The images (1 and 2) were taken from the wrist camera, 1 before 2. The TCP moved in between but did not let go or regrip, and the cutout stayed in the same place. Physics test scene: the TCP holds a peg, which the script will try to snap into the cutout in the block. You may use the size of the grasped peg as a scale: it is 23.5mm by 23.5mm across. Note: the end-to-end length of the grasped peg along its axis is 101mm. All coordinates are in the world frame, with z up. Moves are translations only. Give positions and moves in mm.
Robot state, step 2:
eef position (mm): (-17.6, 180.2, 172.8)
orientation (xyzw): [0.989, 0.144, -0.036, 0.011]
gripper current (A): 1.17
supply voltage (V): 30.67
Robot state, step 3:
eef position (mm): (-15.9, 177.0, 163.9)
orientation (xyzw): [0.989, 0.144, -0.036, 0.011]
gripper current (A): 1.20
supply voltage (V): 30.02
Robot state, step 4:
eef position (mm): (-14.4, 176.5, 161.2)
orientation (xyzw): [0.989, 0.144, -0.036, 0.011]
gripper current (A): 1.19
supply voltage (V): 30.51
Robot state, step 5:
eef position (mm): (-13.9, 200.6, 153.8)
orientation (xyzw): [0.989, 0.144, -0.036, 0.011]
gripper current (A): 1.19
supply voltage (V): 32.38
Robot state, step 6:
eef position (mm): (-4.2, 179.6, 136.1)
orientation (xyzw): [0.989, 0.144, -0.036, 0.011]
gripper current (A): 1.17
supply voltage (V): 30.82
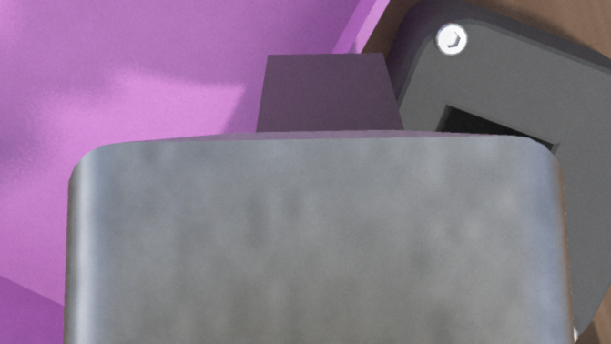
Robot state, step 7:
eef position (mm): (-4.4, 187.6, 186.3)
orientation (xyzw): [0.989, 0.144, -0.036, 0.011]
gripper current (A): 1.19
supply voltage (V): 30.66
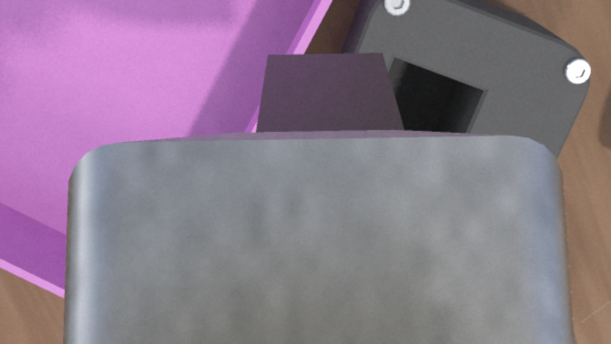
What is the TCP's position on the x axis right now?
-4.4
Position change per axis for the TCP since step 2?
(13.2, 7.4, 13.5)
